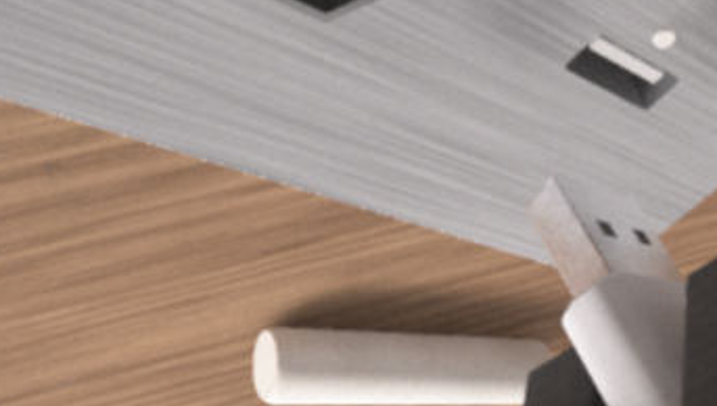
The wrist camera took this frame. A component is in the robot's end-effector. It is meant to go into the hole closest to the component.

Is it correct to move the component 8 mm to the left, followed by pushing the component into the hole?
No. That move goes the wrong way. Tilt the component's rear end 9 degrees to the left and 3 degrees nearer to the camera, pivoting on its tip. Shift the component 8 mm to the right. Then guide it straight in.

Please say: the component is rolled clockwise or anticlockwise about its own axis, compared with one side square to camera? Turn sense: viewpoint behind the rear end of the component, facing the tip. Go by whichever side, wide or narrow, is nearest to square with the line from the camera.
Anticlockwise
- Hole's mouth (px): [624, 74]
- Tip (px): [580, 202]
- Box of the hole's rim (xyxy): [562, 32, 681, 111]
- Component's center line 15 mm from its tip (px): [656, 330]
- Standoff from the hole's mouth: 12 mm
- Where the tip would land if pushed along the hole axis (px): [545, 108]
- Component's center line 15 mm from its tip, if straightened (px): [631, 338]
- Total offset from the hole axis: 8 mm
